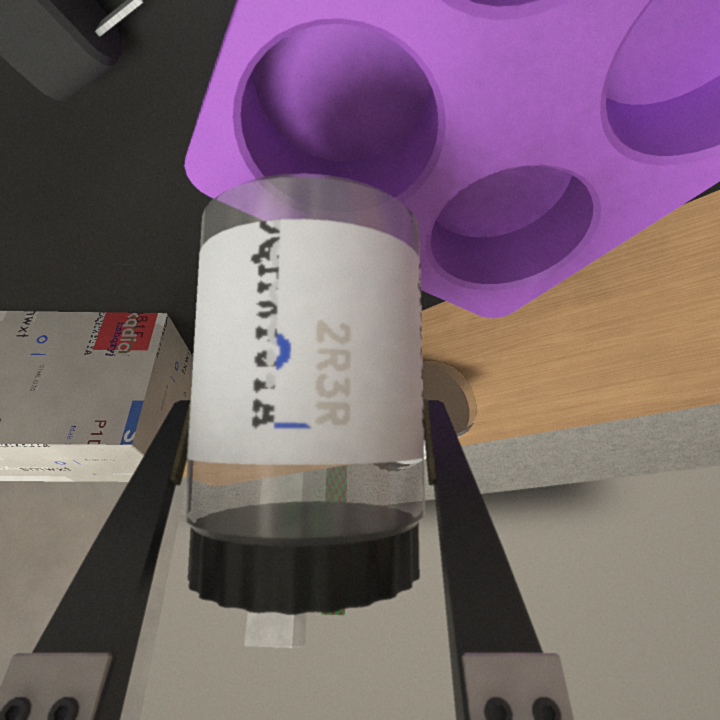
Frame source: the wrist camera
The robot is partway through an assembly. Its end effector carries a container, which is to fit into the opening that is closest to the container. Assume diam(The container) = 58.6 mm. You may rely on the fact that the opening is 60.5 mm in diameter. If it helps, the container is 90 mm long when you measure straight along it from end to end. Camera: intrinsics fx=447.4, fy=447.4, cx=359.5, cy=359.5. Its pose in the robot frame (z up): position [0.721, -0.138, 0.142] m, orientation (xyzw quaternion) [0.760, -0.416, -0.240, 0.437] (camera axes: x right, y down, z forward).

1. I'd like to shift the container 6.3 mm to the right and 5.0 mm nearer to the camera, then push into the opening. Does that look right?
Not yet. Tilt the container's back end 2.2° to the left and 21.2° nearer to the camera, pivoting on its leading end. Then make that move, and slide it straight in.
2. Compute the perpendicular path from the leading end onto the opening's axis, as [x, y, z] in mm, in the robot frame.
[7.3, -3.4, 0.0]
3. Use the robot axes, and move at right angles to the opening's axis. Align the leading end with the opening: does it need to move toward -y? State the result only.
Yes
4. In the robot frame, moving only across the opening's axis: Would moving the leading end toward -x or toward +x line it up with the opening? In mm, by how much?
+x, 7.3 mm
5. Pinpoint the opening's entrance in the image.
(340, 139)
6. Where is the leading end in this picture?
(313, 228)
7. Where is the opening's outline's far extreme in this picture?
(334, 215)
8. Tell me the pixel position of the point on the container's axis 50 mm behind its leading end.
(310, 408)
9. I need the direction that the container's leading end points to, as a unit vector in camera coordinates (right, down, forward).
[0.00, -0.99, 0.15]
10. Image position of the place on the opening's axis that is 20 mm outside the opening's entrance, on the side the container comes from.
(338, 182)
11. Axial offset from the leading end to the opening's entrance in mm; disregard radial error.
33.8 mm
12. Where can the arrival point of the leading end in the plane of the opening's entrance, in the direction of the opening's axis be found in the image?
(319, 152)
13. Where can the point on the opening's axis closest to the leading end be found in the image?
(337, 216)
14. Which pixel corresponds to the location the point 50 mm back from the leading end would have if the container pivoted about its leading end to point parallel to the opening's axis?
(301, 389)
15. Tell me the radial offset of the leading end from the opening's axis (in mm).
8.1 mm
